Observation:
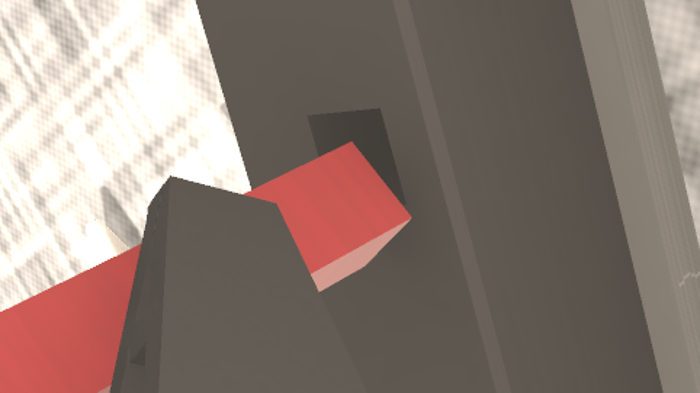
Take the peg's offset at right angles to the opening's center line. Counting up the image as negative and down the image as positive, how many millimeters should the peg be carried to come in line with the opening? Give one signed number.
-4.3 mm
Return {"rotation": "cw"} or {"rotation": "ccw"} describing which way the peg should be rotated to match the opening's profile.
{"rotation": "cw"}
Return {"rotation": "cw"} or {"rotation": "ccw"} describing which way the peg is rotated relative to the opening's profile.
{"rotation": "ccw"}
